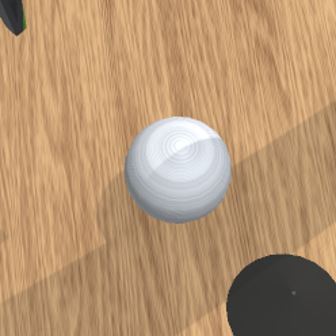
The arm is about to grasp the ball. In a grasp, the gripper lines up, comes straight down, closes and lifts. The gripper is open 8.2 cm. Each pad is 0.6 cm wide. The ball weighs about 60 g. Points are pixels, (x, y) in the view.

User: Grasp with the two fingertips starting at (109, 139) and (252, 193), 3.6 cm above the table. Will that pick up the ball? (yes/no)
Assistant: yes
